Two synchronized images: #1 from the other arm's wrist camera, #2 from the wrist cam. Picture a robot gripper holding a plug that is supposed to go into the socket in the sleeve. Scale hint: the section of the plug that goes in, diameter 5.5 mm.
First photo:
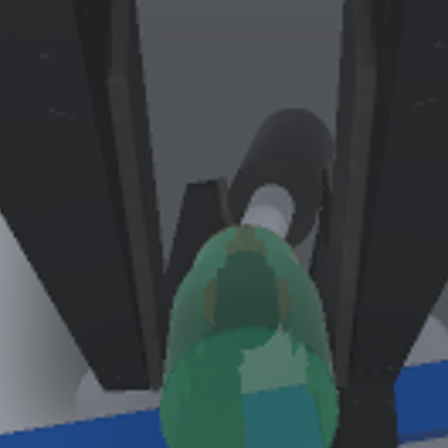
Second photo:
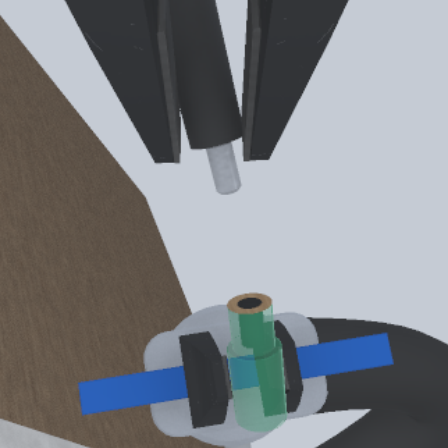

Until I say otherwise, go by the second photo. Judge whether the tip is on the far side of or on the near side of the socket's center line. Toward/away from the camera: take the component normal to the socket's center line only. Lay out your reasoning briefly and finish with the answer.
The second photo: tip at x=229, y=191, socket at x=249, y=303
The first photo: tip at x=262, y=230, socket at x=246, y=281
Let g be the gap along the axis, d the offset away from the second photo's camera, and s the offset to the right in the second photo
s ≈ -1.8 mm
In the second photo it looks 24.2 mm out along the axis: 0.89 g + 0.45 d = 24.2
In the first photo it looks 5.7 mm out along the axis: 0.29 g + 0.95 d - 0.12 s = 5.7
Solving: g = 28.7 mm, d = -3.0 mm
=> near side
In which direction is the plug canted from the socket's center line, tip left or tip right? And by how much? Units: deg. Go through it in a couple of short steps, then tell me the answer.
Tip at x=229, y=191
30 mm back along its center line: x=193, y=42
If it were straight, that would be at x=212, y=38
The difference has a component of 19.9 px left
At about 5.25 px/mm, that's 19.9 / 5.25 = 3.8 mm
Its back end leans asin(3.8 / 30) = 7° that way, so its tip points right
=> right, 7°
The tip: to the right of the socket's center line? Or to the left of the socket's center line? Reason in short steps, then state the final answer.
Tip at x=229, y=191, socket at x=249, y=303
Gap along the axis ≈ 28.6 mm
Pushed straight in, it lands at x=242, y=309
Its miss has a component of 7.4 px left
Scale that way ≈ 4.2 px/mm
Offset = 7.4 / 4.2 = 1.8 mm
=> left
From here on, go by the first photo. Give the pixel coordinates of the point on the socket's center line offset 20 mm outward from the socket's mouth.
x=245, y=227
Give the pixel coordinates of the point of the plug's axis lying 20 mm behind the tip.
x=279, y=187
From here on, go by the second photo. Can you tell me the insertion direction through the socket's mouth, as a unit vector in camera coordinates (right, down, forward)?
[0.13, 0.90, 0.42]
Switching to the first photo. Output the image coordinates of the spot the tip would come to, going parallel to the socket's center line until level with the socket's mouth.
x=267, y=308
